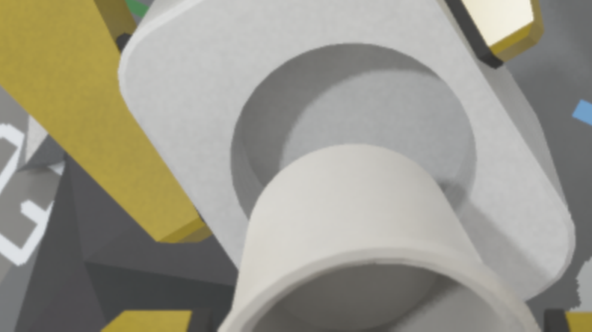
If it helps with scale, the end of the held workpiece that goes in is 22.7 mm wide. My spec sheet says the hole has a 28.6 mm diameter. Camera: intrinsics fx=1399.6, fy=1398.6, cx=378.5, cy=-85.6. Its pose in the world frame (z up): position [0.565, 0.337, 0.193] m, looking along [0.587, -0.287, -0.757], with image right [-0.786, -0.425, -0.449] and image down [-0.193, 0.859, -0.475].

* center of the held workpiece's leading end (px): (351, 240)
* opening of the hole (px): (353, 161)
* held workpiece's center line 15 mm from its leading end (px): (362, 310)
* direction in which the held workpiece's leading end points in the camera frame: [-0.10, -0.24, 0.97]
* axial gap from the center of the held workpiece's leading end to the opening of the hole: 10 mm
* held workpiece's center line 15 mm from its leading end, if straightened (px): (347, 304)
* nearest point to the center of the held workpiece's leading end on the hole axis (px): (351, 195)
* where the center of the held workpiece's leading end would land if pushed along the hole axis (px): (352, 204)

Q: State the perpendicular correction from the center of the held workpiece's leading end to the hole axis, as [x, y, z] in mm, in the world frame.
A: [0.3, -4.2, 3.2]

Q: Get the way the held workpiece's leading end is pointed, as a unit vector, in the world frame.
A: [0.69, -0.44, -0.57]

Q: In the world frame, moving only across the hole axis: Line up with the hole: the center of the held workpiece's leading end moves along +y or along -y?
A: -y

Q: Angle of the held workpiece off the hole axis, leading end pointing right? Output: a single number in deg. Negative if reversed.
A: -6

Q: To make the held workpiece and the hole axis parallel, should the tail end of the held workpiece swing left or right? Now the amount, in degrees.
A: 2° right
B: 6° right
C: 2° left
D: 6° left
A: D

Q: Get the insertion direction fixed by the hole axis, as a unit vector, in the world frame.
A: [0.61, -0.45, -0.65]

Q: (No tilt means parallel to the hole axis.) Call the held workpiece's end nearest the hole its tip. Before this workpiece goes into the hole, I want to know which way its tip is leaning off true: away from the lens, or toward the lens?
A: Toward the lens

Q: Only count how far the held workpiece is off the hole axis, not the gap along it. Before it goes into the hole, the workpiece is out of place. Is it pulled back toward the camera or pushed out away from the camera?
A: Pushed out

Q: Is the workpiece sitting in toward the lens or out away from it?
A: out
